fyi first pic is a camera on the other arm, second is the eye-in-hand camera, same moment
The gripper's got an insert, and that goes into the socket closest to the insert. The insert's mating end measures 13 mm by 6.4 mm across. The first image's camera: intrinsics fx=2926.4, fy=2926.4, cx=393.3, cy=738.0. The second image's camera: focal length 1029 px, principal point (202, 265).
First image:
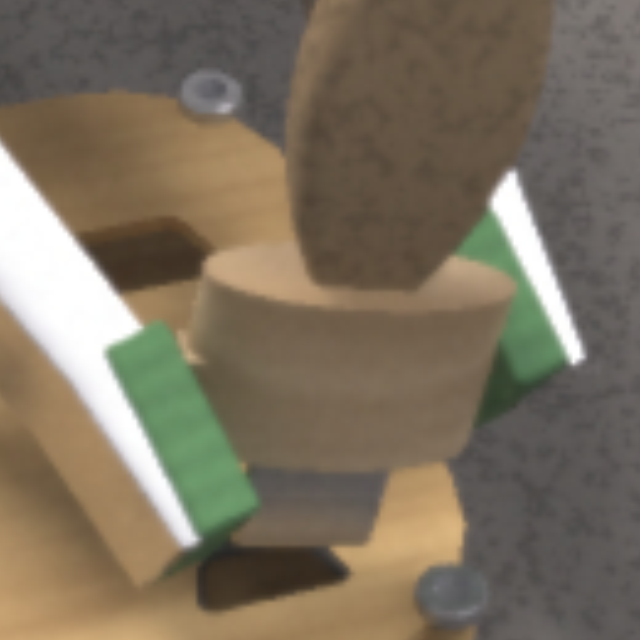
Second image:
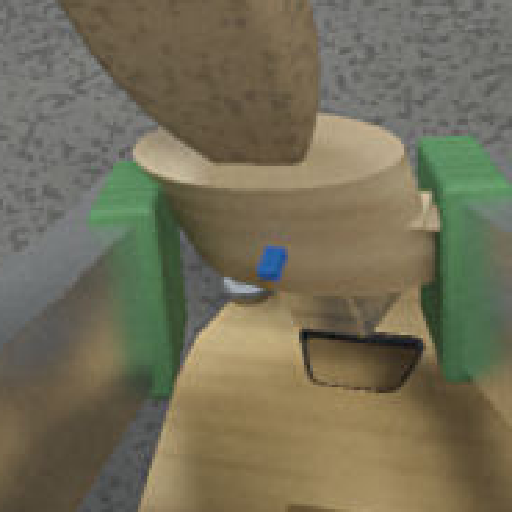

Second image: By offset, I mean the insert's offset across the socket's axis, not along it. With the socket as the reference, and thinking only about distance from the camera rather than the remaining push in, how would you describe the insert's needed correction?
Closer to the camera
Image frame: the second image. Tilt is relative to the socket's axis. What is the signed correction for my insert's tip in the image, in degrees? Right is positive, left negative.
-13°
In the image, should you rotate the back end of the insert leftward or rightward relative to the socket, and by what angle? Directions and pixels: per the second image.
Rightward, 13°
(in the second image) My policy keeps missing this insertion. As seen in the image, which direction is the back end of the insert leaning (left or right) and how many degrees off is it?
Left, 13 degrees
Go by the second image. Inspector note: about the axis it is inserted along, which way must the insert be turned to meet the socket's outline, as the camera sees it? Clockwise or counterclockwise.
counterclockwise
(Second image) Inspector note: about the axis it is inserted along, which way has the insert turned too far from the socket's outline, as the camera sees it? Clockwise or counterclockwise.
clockwise
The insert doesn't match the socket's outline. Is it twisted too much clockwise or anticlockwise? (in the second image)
clockwise
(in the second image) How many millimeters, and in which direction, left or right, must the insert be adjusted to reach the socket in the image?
1.4 mm, right
